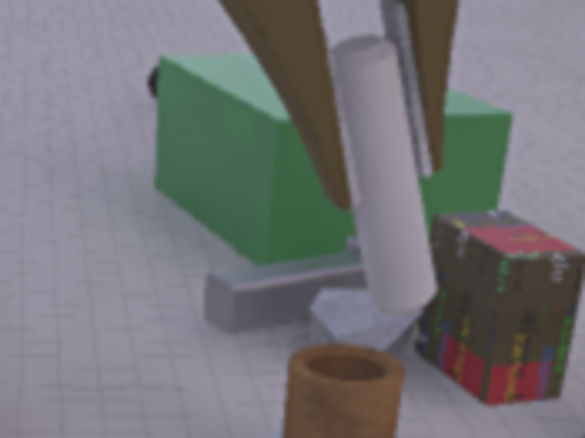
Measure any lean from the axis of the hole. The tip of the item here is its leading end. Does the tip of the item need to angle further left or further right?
Further left
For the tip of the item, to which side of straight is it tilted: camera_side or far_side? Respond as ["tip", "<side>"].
["tip", "far_side"]
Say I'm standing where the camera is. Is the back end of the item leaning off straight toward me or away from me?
Toward
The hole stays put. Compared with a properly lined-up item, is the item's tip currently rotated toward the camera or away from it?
The tip is rotated 10° away from the camera.
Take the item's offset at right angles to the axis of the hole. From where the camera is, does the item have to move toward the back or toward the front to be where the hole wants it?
front
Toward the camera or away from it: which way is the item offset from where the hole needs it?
Away
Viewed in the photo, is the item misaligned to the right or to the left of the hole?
Right
